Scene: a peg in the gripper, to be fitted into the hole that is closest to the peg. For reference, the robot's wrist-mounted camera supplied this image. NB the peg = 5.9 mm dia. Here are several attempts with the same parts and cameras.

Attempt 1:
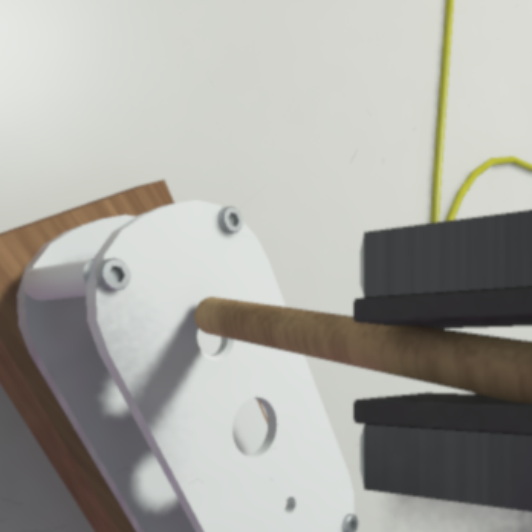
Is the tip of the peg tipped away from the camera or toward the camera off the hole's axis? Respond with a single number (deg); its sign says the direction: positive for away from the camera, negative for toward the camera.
+11
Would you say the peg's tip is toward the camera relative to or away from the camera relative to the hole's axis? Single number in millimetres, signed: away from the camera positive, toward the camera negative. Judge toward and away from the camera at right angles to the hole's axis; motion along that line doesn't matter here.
-2.1
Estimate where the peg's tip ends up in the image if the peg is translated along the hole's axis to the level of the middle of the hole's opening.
x=204, y=316

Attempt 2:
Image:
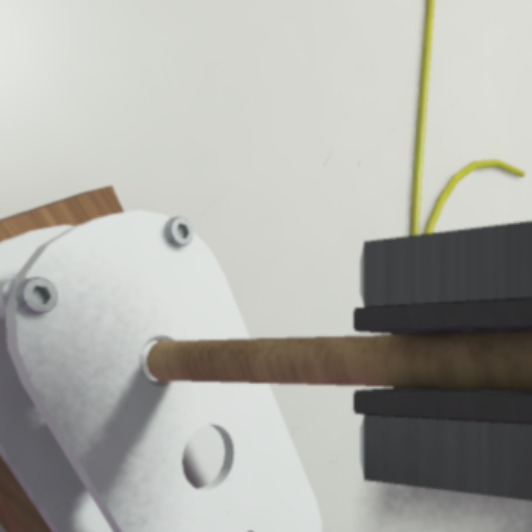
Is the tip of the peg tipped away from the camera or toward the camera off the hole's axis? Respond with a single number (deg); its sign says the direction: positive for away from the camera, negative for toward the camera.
0
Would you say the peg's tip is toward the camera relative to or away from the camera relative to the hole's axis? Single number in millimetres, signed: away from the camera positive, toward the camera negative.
0.0
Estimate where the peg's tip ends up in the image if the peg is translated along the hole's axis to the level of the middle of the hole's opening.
x=162, y=360

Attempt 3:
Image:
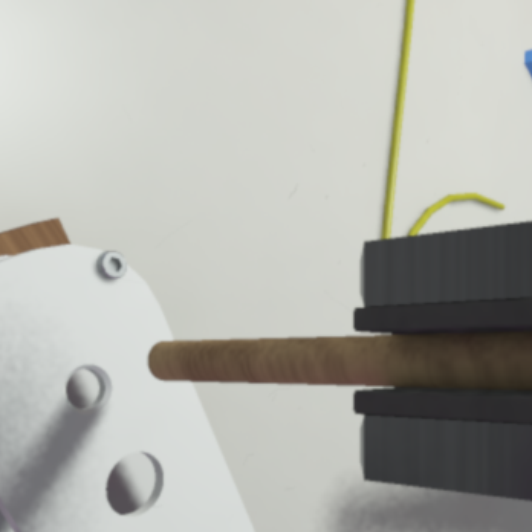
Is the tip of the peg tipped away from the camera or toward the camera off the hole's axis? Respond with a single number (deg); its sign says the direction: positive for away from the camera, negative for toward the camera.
0
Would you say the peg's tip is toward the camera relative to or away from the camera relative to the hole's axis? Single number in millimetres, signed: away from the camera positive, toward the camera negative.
+3.9
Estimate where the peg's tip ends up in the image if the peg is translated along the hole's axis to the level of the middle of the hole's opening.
x=113, y=360

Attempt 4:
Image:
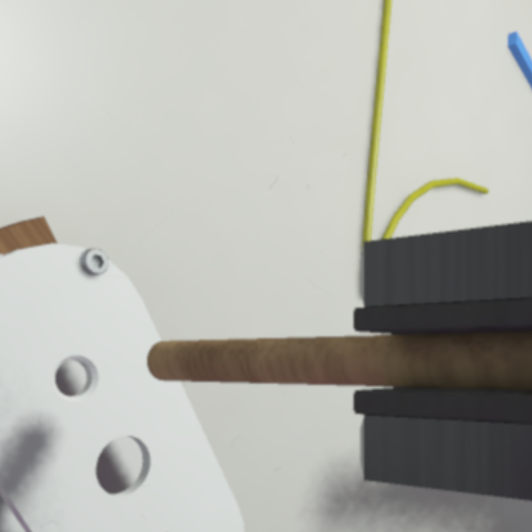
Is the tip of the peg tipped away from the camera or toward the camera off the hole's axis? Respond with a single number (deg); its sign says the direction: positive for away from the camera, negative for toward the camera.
0
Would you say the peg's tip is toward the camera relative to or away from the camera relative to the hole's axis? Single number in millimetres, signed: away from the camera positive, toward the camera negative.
+0.8
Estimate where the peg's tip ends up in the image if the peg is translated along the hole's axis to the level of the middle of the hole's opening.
x=81, y=360

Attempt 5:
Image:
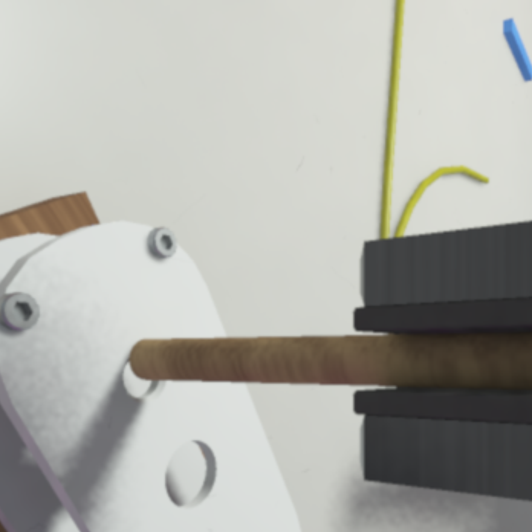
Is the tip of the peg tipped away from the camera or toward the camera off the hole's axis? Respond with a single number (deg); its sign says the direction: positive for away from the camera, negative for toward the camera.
0
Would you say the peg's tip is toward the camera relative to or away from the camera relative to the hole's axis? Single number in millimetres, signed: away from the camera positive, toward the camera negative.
0.0
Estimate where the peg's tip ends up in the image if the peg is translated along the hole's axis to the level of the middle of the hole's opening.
x=145, y=359
